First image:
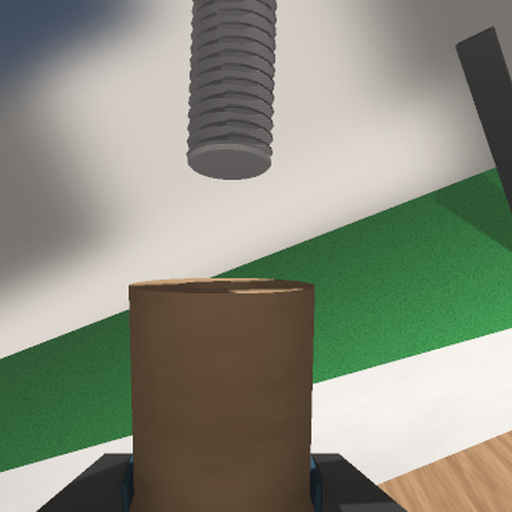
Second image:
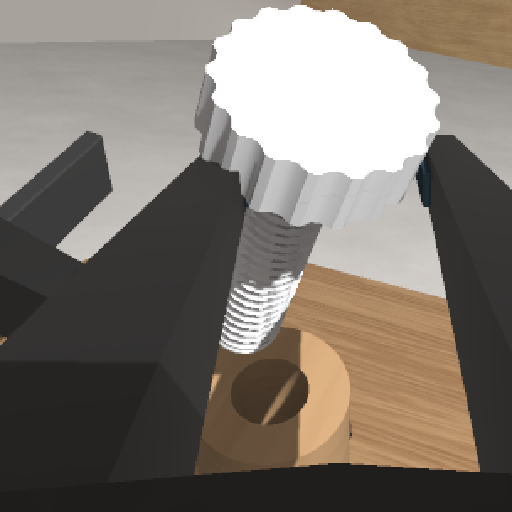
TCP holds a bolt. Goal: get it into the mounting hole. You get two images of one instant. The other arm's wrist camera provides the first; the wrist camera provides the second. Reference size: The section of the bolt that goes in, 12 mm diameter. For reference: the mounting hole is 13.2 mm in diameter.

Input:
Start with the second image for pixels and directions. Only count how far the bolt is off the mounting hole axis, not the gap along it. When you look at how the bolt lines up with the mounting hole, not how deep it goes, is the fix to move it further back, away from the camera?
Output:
No

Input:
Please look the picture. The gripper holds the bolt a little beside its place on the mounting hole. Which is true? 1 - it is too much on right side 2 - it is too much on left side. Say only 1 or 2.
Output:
2

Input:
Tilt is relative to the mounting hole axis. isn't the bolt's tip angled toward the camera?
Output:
no

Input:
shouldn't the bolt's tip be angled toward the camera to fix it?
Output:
yes

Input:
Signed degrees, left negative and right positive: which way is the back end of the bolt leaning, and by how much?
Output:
+13°

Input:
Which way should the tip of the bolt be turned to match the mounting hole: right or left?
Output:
Right
